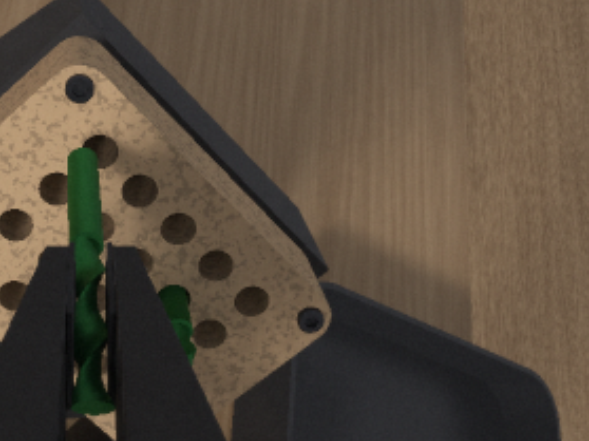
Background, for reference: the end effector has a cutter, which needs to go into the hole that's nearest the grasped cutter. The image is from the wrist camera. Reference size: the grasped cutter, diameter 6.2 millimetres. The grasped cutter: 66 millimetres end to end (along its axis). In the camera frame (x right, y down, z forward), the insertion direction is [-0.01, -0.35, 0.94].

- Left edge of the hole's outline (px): [81, 152]

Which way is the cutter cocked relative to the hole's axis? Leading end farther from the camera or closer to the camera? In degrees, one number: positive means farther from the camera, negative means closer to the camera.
-8
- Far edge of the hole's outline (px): [100, 169]
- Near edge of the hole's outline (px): [99, 134]

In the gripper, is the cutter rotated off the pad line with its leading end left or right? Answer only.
Left

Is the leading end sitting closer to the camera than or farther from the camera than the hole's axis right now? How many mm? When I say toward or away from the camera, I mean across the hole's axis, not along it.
2.3 mm closer
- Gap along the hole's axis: 9.0 mm
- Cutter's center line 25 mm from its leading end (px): [85, 232]
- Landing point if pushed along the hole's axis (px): [82, 142]
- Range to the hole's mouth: 19.3 cm
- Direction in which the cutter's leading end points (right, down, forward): [-0.03, -0.48, 0.87]
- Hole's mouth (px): [99, 152]
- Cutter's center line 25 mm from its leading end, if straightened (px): [82, 215]
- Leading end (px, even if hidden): [82, 159]
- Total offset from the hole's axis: 4.3 mm
